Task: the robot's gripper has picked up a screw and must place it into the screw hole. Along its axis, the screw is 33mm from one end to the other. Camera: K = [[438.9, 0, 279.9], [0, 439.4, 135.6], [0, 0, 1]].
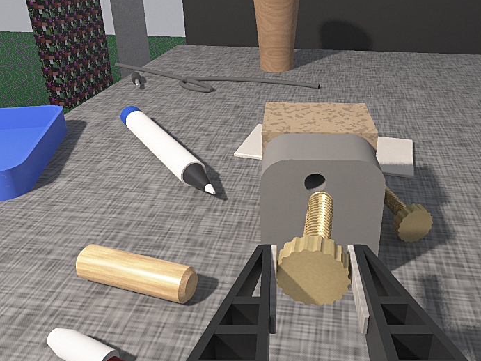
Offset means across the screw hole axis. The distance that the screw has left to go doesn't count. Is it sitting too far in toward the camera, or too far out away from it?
Too far in toward the camera

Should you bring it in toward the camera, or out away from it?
Out away from it

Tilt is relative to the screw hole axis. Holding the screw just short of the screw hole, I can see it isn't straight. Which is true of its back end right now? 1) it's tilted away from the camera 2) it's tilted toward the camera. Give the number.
1

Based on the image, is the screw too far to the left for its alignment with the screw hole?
No

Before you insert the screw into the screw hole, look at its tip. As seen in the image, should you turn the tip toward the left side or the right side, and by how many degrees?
The left side, 8 degrees
